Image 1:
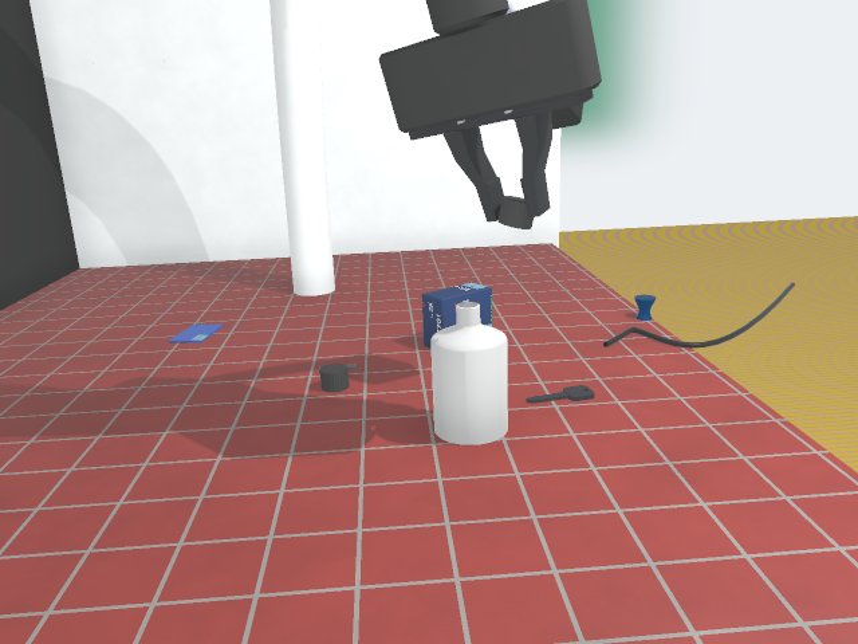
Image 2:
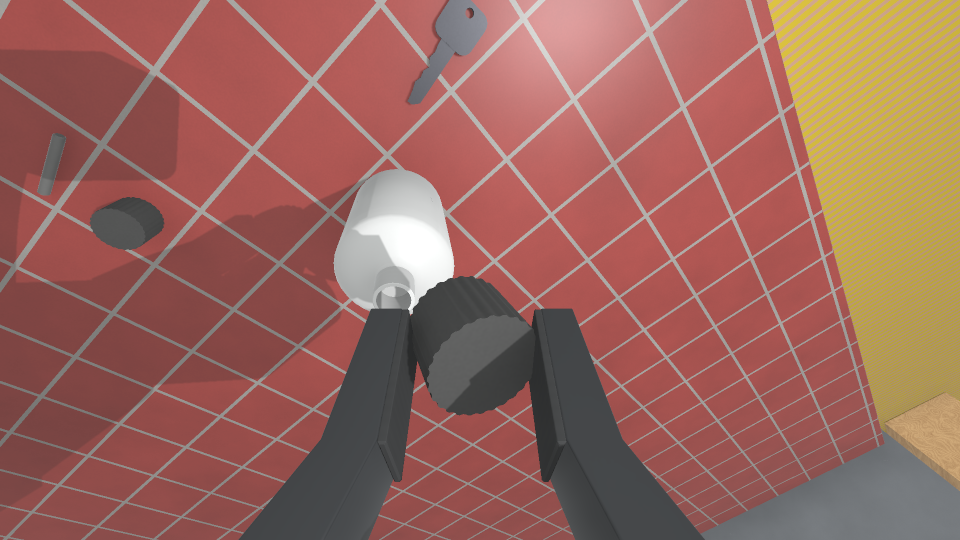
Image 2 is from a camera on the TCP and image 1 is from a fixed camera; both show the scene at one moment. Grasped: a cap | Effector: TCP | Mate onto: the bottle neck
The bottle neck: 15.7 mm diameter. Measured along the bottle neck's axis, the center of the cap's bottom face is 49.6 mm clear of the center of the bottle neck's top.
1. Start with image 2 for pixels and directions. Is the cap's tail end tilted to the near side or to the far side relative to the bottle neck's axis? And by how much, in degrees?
near side, 6.3 degrees
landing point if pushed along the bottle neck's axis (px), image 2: [440, 228]
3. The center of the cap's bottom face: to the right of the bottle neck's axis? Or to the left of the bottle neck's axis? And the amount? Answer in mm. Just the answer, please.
right, 17.4 mm
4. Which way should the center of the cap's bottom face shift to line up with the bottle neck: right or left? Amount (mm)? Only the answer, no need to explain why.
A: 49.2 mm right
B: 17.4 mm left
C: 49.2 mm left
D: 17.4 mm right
B
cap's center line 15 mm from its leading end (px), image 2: [483, 363]
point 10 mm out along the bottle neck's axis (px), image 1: [467, 290]
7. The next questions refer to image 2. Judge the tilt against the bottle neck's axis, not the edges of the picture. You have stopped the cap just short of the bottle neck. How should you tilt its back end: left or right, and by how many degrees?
Left, 11.8°
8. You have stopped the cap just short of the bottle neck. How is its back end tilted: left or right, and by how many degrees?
Right, 11.8°
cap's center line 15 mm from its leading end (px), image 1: [519, 201]
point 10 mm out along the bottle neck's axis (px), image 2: [392, 317]
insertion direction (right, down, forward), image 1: [0.04, 0.96, 0.29]
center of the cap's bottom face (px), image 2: [458, 321]
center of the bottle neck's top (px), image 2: [393, 300]
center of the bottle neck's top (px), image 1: [467, 305]
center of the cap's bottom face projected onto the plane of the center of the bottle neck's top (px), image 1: [514, 298]
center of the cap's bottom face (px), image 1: [514, 224]
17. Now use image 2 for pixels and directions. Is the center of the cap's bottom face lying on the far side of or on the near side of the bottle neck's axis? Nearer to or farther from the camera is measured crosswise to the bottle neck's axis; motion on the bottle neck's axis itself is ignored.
near side
